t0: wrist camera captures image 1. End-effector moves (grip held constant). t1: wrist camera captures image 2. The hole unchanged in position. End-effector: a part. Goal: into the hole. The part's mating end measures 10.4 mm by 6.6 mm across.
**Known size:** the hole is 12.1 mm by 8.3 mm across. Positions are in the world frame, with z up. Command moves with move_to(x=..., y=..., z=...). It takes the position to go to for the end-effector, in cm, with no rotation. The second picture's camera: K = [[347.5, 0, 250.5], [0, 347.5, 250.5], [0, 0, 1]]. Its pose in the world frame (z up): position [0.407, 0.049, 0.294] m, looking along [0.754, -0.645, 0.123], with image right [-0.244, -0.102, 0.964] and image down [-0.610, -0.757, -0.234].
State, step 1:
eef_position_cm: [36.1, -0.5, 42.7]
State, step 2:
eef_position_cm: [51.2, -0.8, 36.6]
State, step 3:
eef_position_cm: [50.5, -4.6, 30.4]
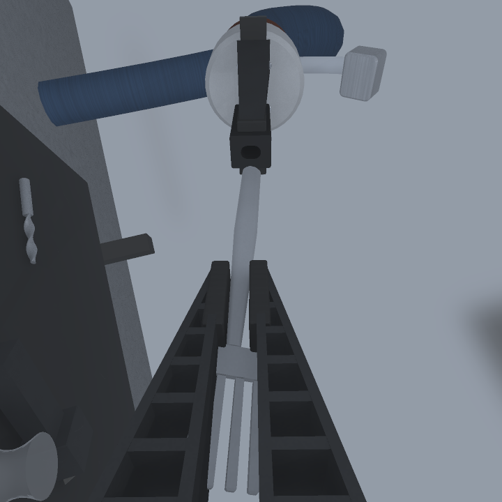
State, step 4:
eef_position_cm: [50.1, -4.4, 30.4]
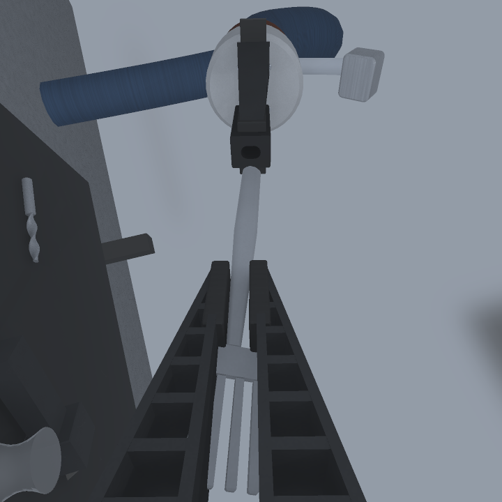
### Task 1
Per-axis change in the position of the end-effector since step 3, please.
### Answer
[-0.4, 0.2, 0.0]
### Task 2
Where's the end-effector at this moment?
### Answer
[50.1, -4.4, 30.4]
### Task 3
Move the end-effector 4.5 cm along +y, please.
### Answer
move_to(x=50.1, y=0.1, z=30.4)
